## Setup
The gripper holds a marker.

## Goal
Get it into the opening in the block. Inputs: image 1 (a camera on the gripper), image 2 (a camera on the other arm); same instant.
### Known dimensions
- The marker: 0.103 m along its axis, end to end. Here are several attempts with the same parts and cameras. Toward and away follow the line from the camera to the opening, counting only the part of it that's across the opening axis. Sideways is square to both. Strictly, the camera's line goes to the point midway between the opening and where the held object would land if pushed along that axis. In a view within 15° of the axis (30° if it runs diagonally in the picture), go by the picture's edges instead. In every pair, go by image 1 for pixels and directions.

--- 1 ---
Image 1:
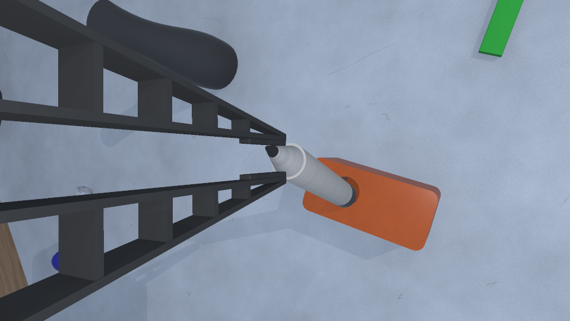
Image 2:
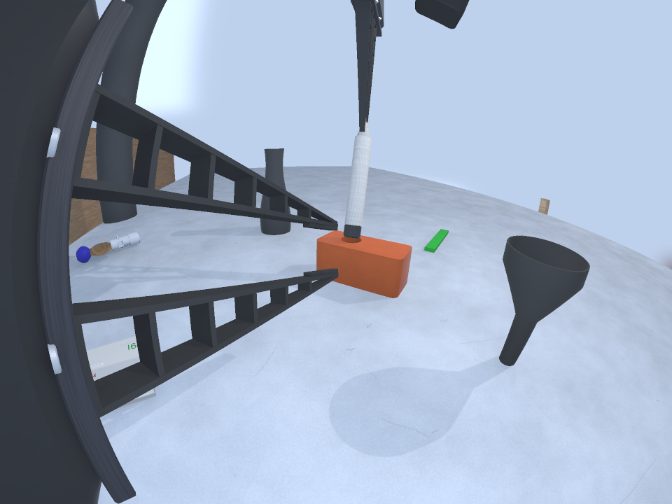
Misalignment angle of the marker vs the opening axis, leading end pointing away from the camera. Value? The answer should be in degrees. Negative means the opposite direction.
+7
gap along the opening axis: 2.9 mm

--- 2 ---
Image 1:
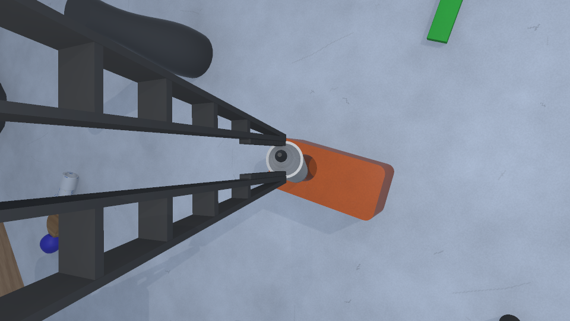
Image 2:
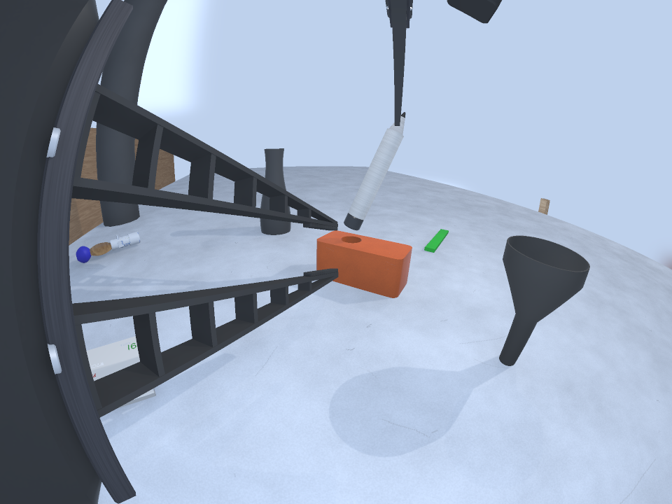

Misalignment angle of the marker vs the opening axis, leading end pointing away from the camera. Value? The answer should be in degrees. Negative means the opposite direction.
+22

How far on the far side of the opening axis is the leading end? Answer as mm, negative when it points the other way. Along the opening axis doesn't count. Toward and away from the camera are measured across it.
+0.7
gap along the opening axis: 11.5 mm

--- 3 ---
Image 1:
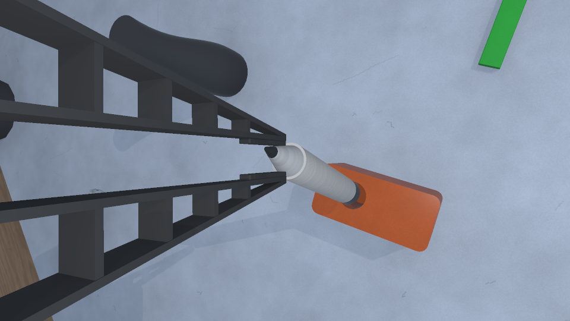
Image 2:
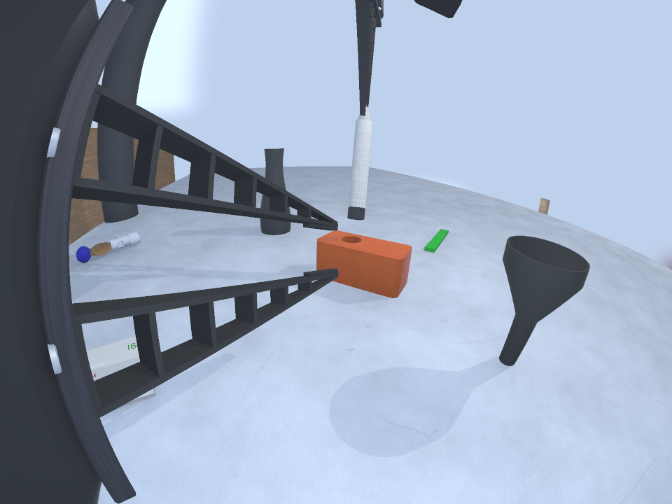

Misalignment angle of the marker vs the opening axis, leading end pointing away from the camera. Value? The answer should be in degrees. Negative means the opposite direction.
+5

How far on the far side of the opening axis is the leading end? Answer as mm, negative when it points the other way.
-3.3
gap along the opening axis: 16.8 mm

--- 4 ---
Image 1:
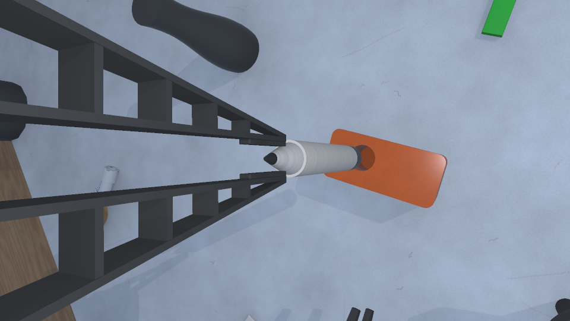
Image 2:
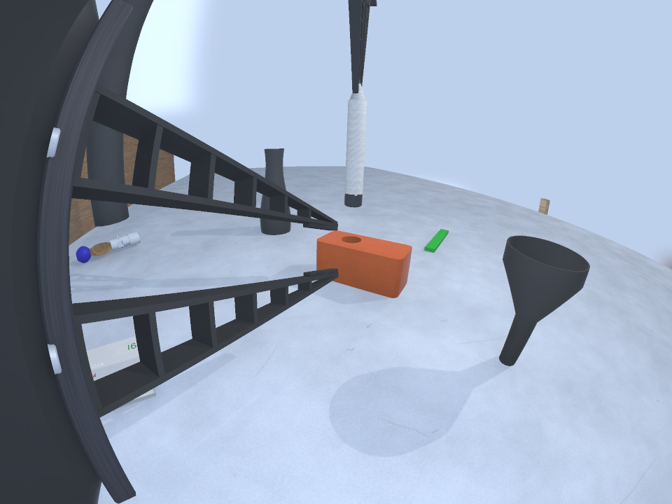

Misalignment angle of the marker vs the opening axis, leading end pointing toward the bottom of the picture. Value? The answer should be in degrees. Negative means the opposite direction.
0

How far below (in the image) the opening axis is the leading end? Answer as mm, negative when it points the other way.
0.0
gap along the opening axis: 29.0 mm
